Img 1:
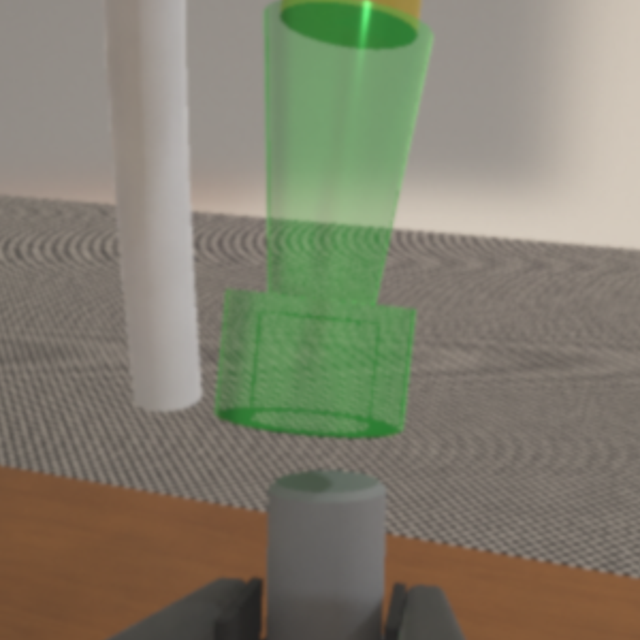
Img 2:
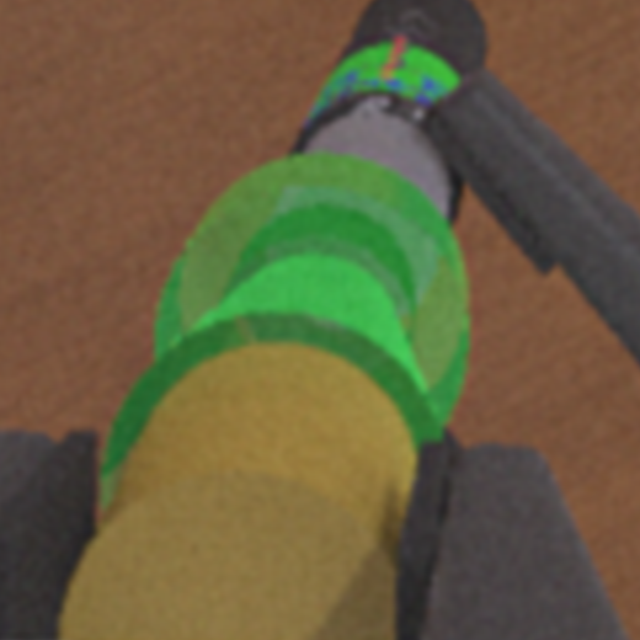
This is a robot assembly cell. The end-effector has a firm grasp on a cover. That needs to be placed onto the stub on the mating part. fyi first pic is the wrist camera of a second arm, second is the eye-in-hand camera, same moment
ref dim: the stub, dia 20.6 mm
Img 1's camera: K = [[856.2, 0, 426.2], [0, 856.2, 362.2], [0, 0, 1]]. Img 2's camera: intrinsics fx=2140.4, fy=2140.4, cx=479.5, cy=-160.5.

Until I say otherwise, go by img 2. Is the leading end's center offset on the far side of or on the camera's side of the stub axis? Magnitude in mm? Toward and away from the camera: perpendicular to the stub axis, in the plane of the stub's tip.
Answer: far side, 3 mm
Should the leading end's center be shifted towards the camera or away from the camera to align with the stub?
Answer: towards
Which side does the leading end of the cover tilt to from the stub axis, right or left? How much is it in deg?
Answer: left, 1°
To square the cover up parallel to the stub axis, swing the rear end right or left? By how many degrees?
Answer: left, 1°
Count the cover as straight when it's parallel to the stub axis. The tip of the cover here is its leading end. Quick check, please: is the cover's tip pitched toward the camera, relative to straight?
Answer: No
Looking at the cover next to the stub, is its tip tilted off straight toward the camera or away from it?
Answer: Its tip is tilted off away from the camera.
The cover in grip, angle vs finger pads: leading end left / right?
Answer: left
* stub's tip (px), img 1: [327, 480]
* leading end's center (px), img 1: [309, 421]
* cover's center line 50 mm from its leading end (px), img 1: [339, 131]
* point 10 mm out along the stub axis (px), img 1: [329, 424]
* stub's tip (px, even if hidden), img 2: [351, 249]
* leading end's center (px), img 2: [323, 295]
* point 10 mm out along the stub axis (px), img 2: [343, 273]
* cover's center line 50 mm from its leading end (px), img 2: [291, 423]
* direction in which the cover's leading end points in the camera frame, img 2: [-0.02, -0.02, 1.00]
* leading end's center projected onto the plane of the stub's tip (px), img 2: [332, 269]
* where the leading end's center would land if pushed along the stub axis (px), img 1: [308, 480]
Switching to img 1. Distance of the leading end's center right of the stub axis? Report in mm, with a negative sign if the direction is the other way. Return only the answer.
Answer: -3
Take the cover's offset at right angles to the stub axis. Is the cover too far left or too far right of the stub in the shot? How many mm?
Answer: Left, 3 mm
